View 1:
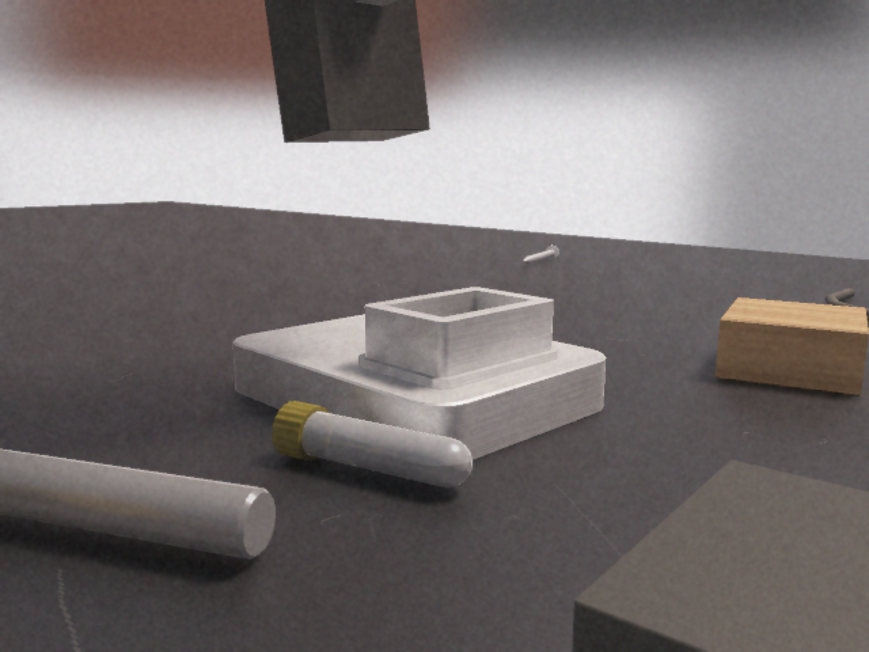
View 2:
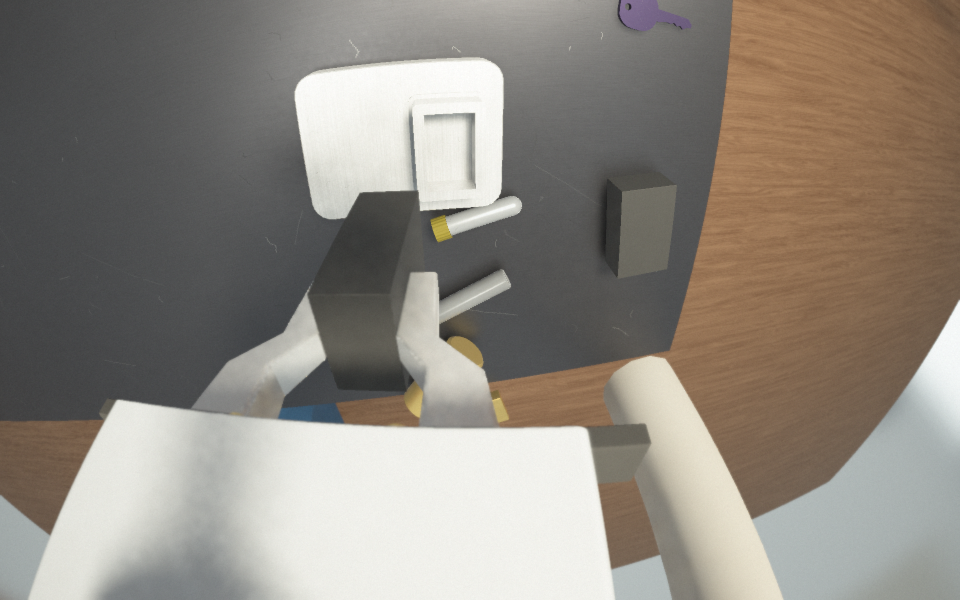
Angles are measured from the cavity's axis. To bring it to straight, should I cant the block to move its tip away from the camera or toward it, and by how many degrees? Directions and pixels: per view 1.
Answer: Tip away from the camera, 5°
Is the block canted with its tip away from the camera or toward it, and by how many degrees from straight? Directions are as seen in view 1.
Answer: Tip toward the camera, 5°
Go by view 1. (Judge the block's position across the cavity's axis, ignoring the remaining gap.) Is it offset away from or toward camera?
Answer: Away
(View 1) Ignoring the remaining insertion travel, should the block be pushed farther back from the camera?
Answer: No.
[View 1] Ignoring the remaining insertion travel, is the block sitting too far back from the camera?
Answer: Yes.
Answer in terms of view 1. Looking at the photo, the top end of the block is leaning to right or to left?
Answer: left
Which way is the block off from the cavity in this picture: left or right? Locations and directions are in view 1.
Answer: left
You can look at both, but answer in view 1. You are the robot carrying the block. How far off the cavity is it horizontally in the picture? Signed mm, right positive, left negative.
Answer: -30 mm
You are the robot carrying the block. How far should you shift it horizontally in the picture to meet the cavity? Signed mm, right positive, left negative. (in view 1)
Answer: +30 mm
